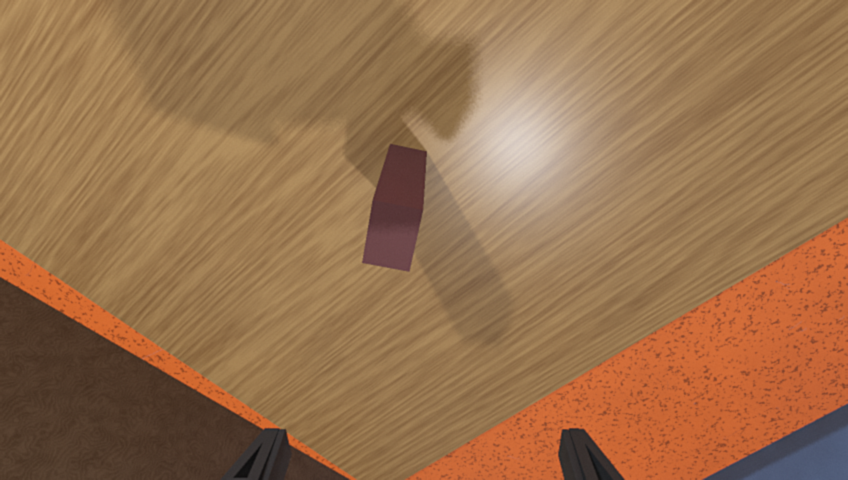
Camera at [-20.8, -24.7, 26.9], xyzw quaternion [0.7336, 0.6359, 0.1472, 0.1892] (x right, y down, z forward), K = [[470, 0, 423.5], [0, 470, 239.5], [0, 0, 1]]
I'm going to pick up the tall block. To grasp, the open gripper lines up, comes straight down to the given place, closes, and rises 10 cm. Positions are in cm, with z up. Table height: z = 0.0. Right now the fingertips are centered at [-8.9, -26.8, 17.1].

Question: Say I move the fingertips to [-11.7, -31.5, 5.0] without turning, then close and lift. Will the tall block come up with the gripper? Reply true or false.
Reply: false
